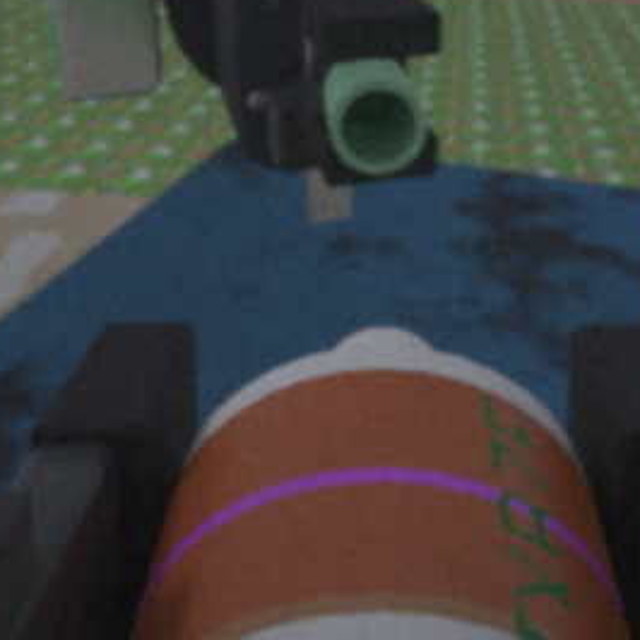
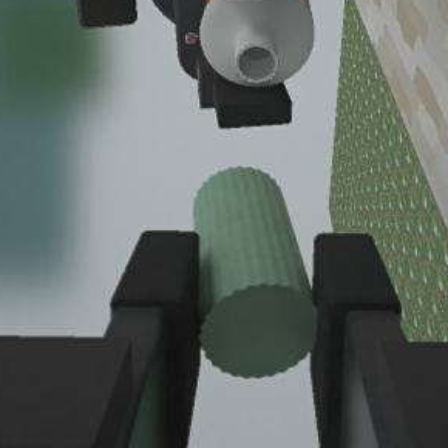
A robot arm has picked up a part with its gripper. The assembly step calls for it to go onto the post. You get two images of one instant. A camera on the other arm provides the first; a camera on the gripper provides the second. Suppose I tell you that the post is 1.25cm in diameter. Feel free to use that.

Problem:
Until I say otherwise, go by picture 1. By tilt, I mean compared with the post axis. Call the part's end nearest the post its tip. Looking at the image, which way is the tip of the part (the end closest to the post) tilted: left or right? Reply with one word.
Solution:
right
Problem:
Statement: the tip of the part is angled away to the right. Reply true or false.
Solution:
true
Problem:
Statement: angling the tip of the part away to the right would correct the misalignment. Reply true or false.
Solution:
false
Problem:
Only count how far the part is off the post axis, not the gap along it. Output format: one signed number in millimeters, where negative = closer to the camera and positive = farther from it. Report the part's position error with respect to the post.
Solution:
-3
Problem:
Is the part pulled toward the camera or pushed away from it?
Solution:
pulled
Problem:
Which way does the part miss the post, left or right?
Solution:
left
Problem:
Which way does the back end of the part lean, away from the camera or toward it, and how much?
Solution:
Away from the camera, 8 degrees.
